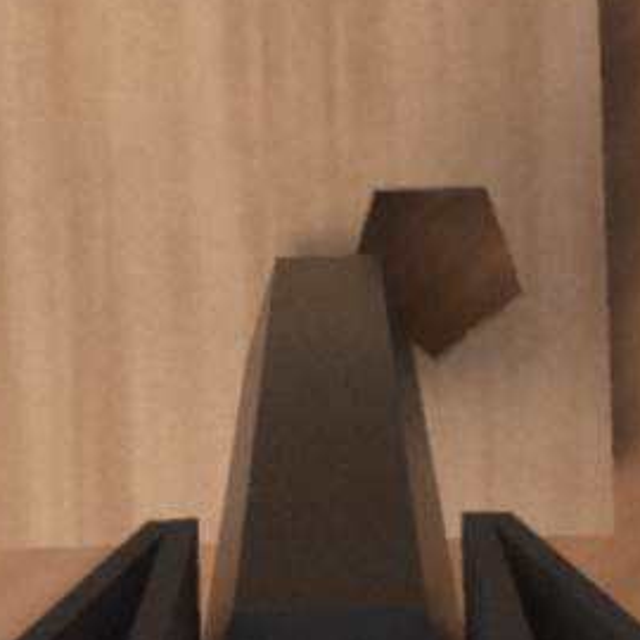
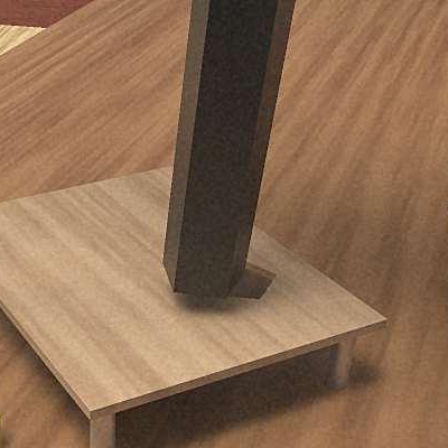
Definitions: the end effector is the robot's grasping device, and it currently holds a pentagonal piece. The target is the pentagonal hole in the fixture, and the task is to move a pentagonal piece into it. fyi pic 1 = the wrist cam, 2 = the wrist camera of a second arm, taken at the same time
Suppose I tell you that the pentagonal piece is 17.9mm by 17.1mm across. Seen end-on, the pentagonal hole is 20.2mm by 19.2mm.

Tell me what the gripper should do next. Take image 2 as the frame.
Tilt the pentagonal piece's rear end 3.2 degrees left and 4.3 degrees away from the camera, pivoting on its tip. Move the pentagonal piece 7 mm right and 11 mm away from the camera. Then guide it straight in.
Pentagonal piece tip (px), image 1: (329, 325)
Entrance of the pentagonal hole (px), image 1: (433, 266)
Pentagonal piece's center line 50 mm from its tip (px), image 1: (331, 531)
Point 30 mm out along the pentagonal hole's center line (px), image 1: (455, 324)
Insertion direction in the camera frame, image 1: [0.01, 0.02, 1.00]
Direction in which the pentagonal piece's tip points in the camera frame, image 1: [0.01, -0.07, 1.00]
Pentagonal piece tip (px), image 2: (202, 275)
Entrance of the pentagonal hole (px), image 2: (232, 276)
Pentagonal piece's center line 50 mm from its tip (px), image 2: (237, 42)
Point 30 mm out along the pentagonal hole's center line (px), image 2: (246, 150)
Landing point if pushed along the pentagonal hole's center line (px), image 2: (200, 298)
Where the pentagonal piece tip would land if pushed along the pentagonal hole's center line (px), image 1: (329, 314)
